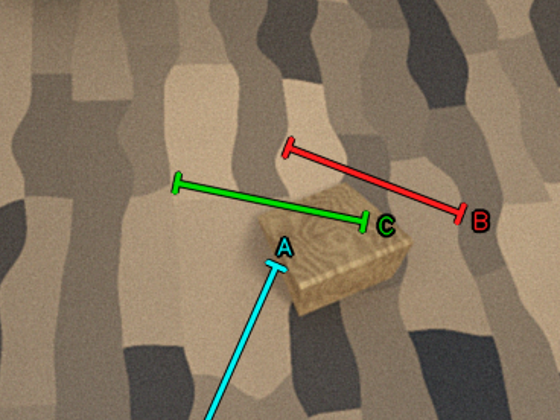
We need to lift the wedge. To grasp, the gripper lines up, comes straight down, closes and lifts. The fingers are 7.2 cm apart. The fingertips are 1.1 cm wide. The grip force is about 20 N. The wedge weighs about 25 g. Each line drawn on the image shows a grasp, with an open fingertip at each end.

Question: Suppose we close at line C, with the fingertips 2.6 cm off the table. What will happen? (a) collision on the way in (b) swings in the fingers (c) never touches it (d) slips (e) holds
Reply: a
